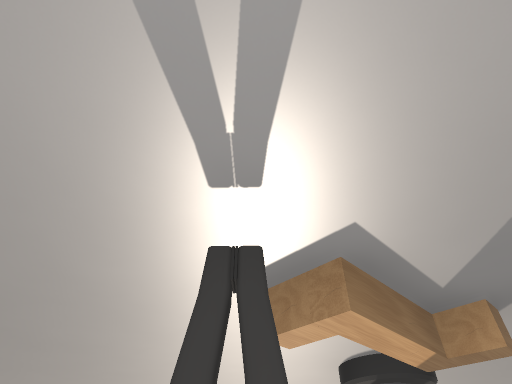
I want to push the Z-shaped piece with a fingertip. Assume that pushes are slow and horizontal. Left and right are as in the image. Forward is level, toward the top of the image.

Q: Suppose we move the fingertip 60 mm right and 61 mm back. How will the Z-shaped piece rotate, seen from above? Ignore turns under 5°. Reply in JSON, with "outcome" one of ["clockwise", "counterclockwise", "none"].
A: {"outcome": "none"}

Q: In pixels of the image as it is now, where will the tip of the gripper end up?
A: [350, 312]

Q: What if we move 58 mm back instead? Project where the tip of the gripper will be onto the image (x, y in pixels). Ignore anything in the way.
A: [239, 310]
